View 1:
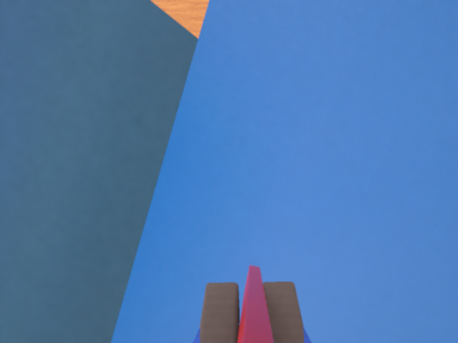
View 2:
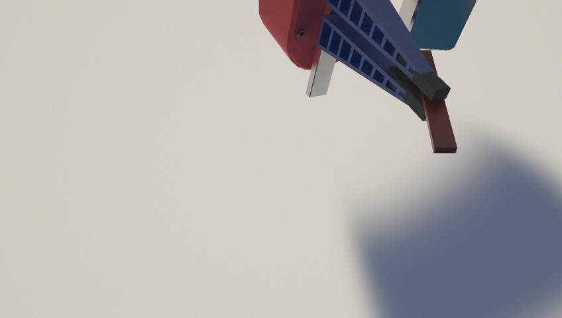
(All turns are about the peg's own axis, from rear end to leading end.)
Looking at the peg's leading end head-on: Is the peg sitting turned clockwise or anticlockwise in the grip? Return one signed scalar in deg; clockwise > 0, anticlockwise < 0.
-13.1

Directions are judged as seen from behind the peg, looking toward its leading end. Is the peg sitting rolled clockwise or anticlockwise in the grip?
Clockwise
